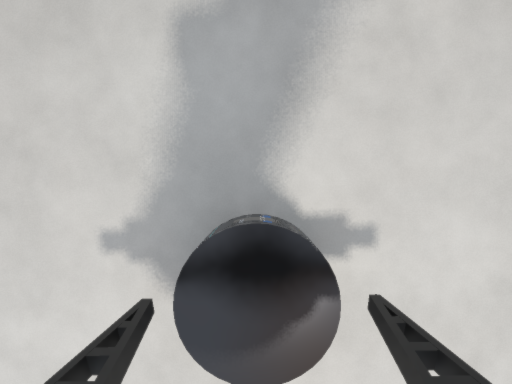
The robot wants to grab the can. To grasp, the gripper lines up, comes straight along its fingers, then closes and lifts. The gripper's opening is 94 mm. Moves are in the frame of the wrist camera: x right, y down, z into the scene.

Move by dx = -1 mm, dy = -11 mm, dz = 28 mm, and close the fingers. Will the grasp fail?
No
